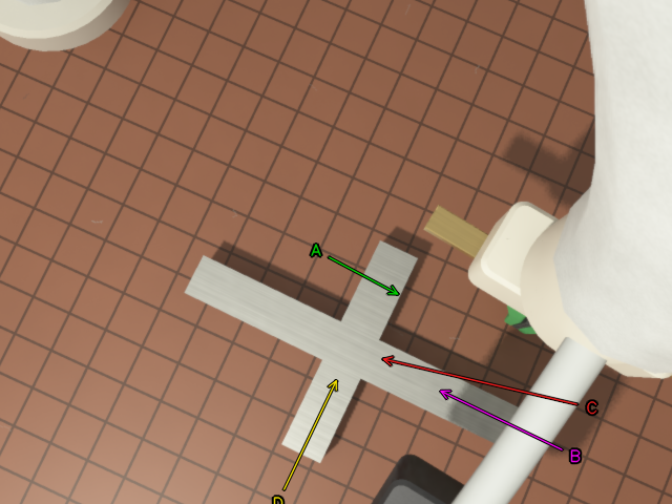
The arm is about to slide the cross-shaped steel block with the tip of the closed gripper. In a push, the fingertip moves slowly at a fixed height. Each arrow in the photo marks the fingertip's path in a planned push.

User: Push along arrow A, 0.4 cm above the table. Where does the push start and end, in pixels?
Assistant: From (329, 257) to (397, 293)

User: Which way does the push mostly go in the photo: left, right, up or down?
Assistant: right

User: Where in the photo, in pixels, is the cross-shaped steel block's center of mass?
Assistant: (350, 350)

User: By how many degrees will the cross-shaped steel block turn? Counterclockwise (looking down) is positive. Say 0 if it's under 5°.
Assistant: -20
